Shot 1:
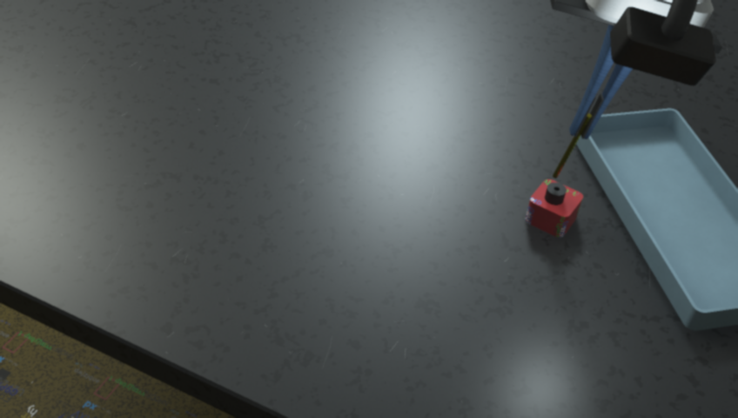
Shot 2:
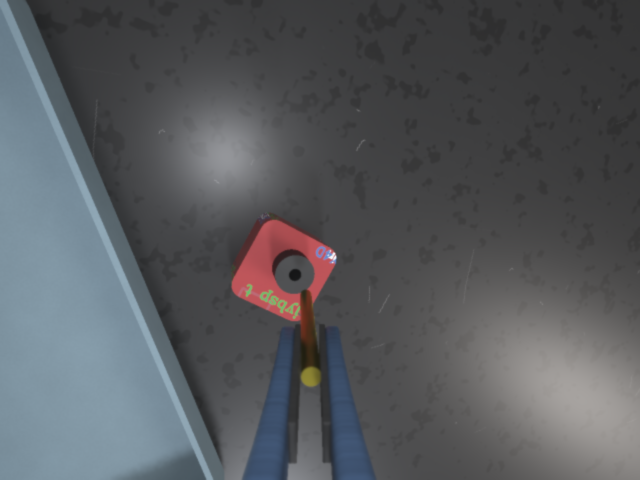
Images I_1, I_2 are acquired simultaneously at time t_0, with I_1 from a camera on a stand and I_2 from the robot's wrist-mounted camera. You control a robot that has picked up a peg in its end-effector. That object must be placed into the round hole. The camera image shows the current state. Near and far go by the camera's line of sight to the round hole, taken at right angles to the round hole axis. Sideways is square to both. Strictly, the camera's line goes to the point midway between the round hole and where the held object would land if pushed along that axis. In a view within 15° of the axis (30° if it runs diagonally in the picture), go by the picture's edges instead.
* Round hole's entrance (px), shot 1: (556, 188)
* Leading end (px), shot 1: (554, 176)
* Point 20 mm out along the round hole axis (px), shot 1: (562, 169)
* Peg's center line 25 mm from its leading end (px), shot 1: (567, 154)
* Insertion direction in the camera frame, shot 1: [-0.05, 0.72, 0.69]
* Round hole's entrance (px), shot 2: (295, 274)
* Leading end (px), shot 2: (305, 295)
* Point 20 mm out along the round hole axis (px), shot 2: (304, 291)
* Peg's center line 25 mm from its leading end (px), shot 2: (307, 316)
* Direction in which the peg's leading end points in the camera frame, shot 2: [-0.05, -0.12, 0.99]
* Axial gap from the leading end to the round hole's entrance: 7.6 mm
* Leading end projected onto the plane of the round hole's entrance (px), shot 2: (302, 288)
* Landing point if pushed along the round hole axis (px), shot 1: (552, 183)
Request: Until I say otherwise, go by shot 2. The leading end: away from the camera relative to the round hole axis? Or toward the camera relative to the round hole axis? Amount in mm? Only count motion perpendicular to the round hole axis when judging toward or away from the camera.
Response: 6.2 mm away
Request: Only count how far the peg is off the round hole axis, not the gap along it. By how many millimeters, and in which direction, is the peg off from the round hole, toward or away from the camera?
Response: 6.2 mm away from the camera
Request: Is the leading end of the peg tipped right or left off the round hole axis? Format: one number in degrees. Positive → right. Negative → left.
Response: 6
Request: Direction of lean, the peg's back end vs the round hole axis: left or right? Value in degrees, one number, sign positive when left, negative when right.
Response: 6
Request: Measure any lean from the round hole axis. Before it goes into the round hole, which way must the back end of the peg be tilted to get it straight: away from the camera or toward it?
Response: The back end must be tilted 8° away from the camera.
